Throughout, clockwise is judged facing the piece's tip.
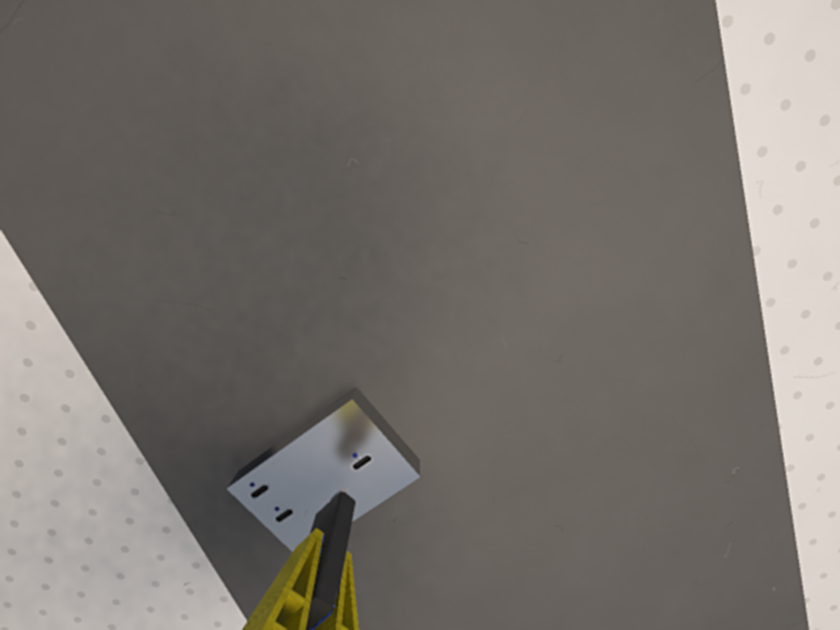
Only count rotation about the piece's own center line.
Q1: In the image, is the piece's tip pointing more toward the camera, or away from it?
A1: Away
